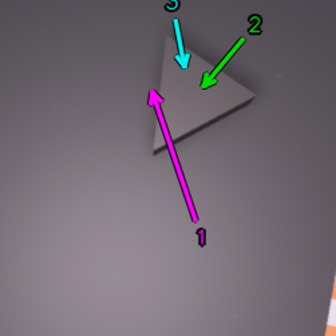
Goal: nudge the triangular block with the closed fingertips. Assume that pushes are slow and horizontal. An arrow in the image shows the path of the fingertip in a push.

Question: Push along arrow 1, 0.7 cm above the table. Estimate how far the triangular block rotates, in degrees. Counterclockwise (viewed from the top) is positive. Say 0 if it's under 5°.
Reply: -75
